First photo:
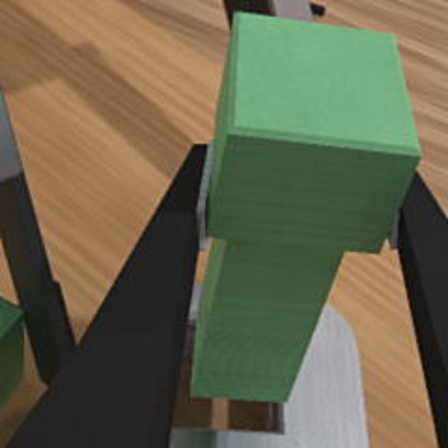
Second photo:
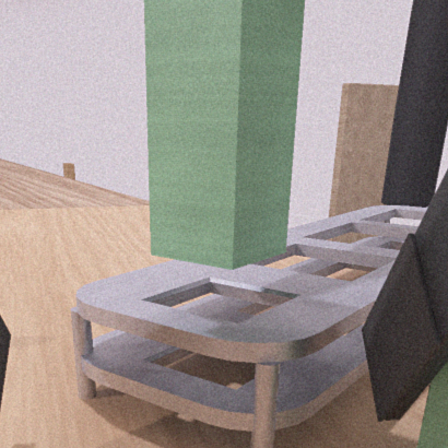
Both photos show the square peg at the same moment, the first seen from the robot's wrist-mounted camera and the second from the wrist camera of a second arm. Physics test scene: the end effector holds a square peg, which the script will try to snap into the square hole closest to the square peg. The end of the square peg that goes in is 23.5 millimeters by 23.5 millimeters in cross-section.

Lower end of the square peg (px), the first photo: (240, 352)
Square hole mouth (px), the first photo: (229, 373)
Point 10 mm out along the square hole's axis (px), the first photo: (235, 353)
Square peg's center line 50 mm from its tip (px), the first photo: (276, 228)
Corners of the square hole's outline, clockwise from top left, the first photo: (182, 321), (278, 329), (280, 430), (172, 424)
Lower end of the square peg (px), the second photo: (219, 253)
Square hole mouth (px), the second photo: (222, 297)
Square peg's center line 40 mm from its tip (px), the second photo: (224, 63)
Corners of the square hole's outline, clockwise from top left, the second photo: (146, 299), (210, 278), (296, 295), (237, 321)
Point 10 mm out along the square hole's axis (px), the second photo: (223, 257)
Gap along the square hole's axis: 11 mm
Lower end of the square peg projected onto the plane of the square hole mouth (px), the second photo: (218, 296)
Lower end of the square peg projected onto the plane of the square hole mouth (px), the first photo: (234, 374)
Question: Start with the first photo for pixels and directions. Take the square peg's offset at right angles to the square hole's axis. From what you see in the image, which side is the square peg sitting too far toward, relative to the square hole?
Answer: The right
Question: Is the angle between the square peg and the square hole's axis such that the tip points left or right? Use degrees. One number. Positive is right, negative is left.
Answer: 0
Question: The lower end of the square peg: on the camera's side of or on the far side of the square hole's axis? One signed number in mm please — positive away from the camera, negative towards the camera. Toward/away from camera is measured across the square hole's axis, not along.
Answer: 0
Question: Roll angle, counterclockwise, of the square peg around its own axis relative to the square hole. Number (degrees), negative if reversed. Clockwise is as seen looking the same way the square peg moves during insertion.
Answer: 0
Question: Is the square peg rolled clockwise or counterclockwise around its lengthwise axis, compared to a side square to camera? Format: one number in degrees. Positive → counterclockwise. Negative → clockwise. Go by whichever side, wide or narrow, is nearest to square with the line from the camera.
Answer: 14
